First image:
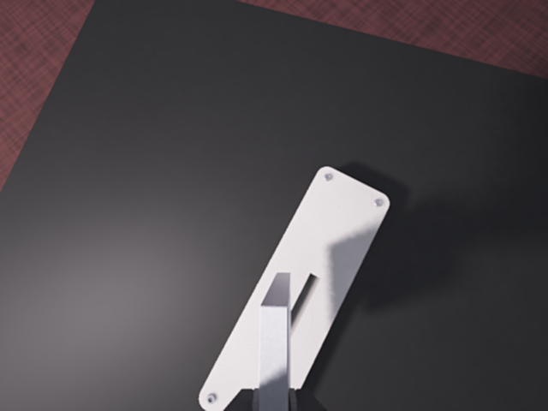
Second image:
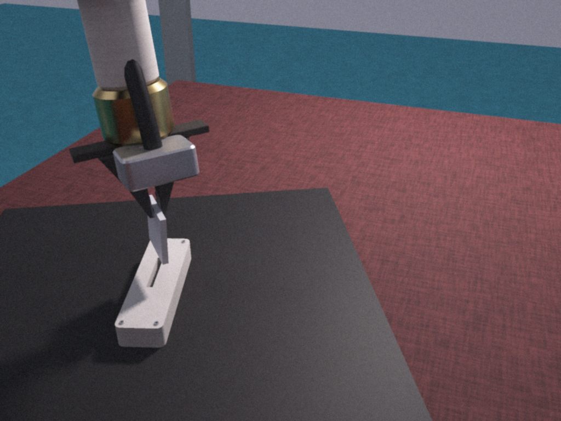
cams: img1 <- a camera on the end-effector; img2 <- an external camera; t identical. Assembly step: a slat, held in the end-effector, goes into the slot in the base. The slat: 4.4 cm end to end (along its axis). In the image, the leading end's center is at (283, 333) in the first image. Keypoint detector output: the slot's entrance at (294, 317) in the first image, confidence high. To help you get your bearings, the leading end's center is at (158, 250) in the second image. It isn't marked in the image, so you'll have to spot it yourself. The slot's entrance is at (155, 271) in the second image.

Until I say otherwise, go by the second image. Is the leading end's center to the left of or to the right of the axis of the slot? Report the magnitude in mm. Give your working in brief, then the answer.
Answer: Leading end at (158, 250), slot at (155, 271)
Gap along the axis ≈ 23.1 mm
Pushed straight in, it lands at (161, 271)
Its miss has a component of 6.3 px to the right
Scale that way ≈ 1.15 px/mm
Offset = 6.3 / 1.15 = 5.5 mm
=> right, 5.5 mm
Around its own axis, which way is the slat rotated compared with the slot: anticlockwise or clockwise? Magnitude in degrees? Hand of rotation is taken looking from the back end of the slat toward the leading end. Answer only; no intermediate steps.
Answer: anticlockwise, 28°
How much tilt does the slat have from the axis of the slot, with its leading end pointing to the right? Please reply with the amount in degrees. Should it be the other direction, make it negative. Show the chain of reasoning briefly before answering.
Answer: Leading end at (158, 250)
30 mm back along its center line: (156, 221)
If it were straight, that would be at (154, 221)
The difference has a component of 1.8 px to the right
At about 1.21 px/mm, that's 1.8 / 1.21 = 1.5 mm
Its back end leans asin(1.5 / 30) = 3° that way, so its leading end points to the left
=> -3
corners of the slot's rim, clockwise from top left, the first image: (310, 272), (320, 278), (277, 365), (266, 358)
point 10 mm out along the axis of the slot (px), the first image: (295, 326)
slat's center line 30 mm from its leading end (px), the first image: (278, 387)
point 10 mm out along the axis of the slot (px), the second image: (153, 262)
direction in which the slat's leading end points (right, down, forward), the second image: [-0.05, 0.86, 0.51]
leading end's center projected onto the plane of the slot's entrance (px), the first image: (283, 311)
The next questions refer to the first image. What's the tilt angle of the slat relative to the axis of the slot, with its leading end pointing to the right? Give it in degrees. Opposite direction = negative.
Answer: 3
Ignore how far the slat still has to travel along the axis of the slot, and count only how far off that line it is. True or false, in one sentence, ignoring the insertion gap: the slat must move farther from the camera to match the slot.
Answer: True, it must move farther from the camera.
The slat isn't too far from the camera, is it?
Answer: No, it isn't.
